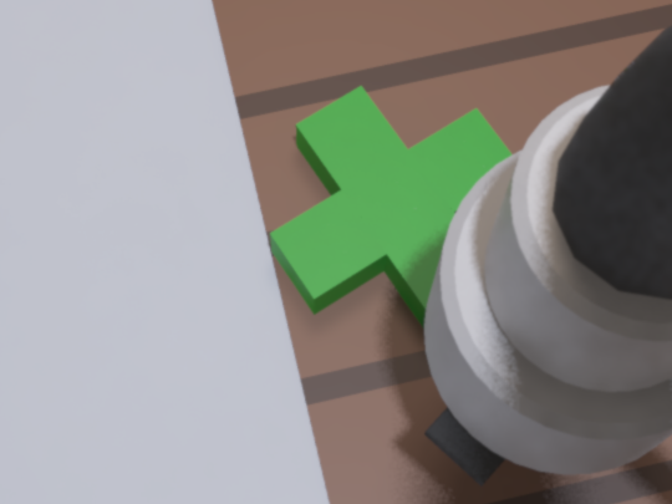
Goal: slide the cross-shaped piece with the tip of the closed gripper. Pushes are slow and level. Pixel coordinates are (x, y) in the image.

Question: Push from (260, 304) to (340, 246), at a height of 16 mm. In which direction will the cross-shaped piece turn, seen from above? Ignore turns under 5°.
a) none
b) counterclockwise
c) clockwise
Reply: a
